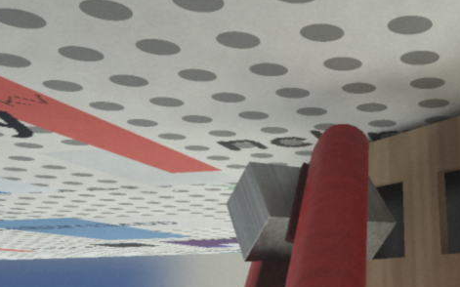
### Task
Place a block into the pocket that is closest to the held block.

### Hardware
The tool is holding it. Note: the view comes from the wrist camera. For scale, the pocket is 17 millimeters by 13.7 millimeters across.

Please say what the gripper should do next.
Twist the block 39° clockwise, as seen from its tail end. Move the block 0.0036 m away from the camera. Then guide it straight in.
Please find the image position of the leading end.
(370,216)
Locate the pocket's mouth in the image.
(384,219)
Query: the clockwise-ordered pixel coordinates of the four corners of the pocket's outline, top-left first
(365,186), (402,178), (405,257), (366,259)
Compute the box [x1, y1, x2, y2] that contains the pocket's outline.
[365, 178, 405, 259]
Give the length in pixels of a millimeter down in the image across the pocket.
4.5
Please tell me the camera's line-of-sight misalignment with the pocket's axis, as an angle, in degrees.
50
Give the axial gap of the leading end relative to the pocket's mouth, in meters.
0.0071
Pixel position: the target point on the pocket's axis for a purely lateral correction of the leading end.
(360,218)
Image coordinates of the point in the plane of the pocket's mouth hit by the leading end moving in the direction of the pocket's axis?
(394,218)
